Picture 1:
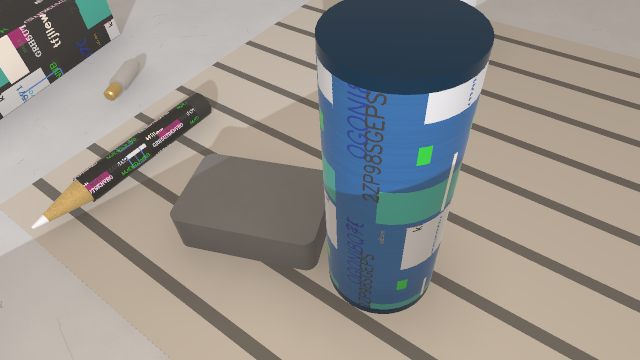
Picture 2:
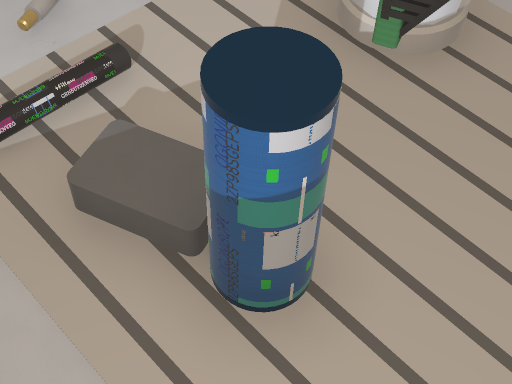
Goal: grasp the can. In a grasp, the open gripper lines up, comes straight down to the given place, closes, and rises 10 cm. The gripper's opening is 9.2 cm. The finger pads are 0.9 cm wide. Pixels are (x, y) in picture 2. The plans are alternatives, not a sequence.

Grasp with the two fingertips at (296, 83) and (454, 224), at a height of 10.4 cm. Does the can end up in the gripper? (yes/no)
no

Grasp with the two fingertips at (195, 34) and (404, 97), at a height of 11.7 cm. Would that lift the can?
No.

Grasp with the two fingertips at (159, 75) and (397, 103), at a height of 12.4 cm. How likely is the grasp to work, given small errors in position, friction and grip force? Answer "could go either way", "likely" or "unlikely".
likely
